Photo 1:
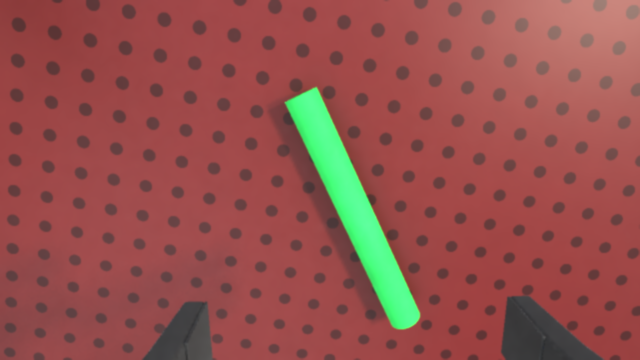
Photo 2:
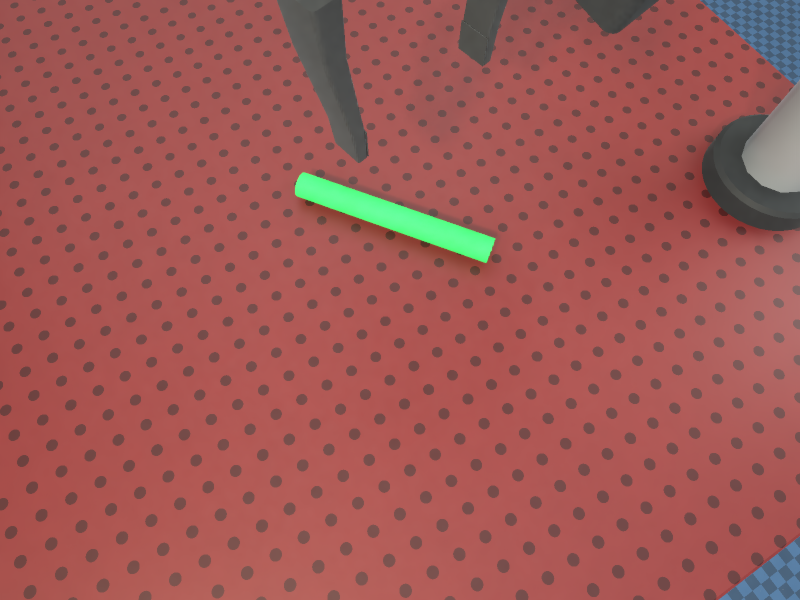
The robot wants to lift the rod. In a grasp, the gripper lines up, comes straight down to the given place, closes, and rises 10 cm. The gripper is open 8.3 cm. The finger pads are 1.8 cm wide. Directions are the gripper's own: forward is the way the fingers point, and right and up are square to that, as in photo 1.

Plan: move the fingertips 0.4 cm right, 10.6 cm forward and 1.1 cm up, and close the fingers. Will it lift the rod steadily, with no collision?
No.

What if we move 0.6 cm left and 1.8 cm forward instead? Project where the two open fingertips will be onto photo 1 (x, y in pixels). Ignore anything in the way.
(205, 297) and (461, 292)

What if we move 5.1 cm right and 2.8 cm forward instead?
(378, 279) and (615, 274)
